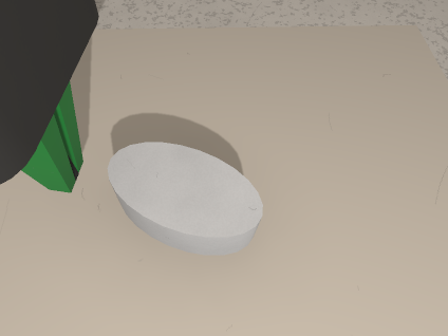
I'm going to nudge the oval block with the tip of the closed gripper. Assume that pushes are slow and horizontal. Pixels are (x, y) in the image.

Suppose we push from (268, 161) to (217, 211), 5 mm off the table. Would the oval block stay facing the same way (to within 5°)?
No.
